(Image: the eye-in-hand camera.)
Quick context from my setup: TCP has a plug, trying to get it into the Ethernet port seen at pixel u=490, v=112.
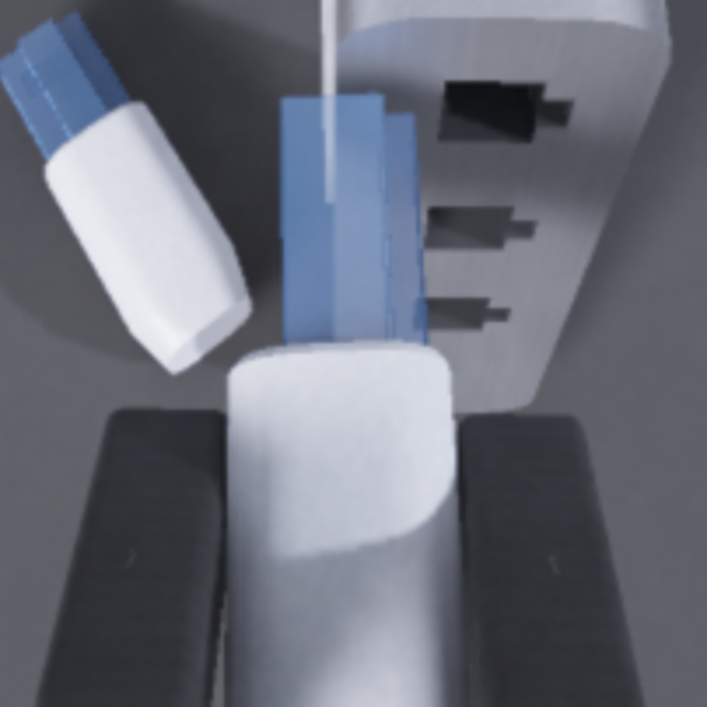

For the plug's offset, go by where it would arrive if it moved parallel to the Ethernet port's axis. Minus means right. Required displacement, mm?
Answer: -11 mm
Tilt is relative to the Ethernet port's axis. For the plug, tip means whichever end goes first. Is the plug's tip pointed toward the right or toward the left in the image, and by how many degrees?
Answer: Toward the left, 2.9°
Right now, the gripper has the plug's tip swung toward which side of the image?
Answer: Left
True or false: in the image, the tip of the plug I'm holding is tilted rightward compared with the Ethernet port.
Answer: False
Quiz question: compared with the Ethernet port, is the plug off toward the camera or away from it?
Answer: Toward it
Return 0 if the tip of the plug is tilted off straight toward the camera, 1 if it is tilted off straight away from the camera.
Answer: 1
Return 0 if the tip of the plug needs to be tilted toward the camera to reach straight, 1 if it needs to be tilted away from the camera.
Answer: 0
